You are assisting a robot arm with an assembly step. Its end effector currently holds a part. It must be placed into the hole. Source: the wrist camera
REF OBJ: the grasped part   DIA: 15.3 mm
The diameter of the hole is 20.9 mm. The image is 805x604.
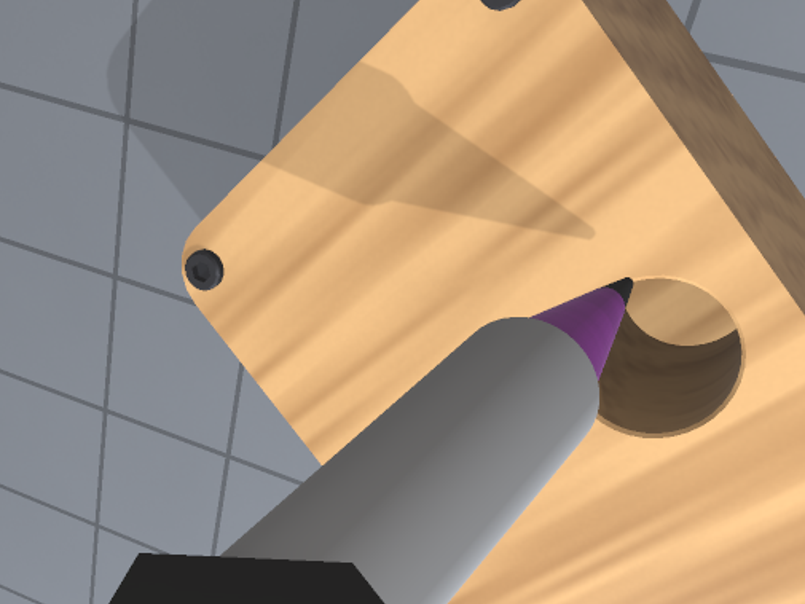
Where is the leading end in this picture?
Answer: (627, 283)

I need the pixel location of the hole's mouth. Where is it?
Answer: (652, 359)

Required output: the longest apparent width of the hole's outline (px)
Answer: 171 px

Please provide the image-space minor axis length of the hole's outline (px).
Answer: 154 px

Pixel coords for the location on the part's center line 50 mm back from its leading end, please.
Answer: (440, 475)

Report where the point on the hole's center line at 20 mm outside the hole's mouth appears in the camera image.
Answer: (626, 415)

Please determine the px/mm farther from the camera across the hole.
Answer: 7.7

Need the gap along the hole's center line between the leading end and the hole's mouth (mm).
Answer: 9 mm

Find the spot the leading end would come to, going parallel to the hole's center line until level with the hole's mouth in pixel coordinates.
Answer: (639, 264)

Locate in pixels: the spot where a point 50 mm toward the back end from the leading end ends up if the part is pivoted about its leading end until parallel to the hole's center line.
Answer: (525, 444)

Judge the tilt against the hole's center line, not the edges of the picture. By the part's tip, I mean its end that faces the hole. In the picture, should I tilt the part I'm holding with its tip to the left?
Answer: Yes

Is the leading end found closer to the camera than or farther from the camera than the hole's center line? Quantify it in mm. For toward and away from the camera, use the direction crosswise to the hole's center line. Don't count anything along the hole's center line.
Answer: Closer, 10 mm

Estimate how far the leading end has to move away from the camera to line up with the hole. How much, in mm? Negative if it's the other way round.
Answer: +10

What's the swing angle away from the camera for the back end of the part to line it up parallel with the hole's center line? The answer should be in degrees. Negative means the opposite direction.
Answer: -7.7

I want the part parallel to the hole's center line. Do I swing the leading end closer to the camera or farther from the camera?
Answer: Farther
